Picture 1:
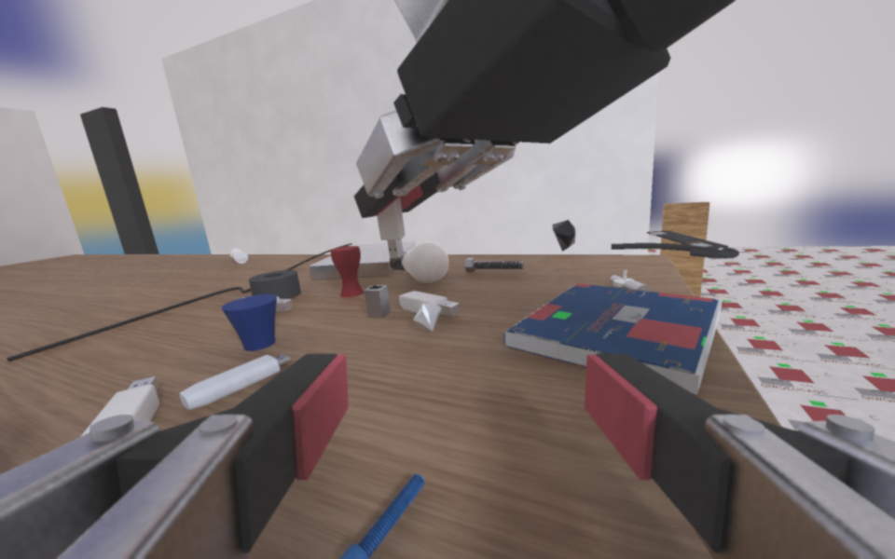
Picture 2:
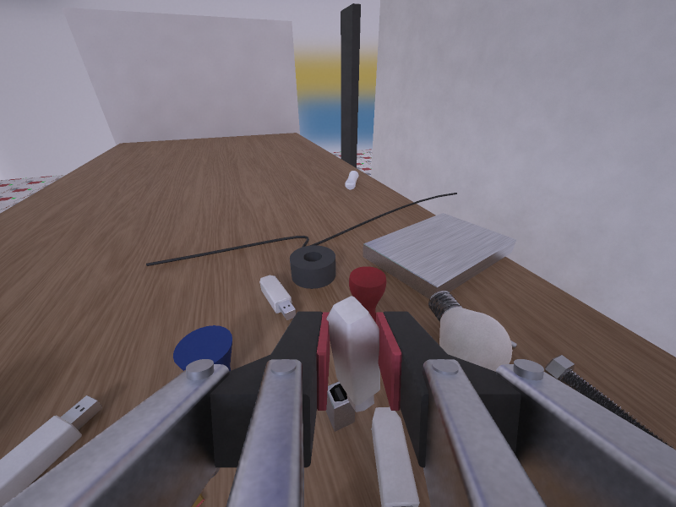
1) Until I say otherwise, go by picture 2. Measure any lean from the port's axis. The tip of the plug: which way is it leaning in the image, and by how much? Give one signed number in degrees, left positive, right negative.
-5°
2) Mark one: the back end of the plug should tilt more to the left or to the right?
right
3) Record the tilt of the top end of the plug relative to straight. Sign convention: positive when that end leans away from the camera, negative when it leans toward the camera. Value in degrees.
-4°
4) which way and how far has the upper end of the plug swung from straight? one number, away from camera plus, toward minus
-4°
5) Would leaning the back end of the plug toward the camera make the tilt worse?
Yes
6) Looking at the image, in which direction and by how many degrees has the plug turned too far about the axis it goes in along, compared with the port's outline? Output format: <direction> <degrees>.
counterclockwise 7
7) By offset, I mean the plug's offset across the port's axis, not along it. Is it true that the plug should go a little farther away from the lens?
Yes
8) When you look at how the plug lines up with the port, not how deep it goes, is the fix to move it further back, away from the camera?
Yes
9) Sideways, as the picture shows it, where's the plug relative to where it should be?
Too far right
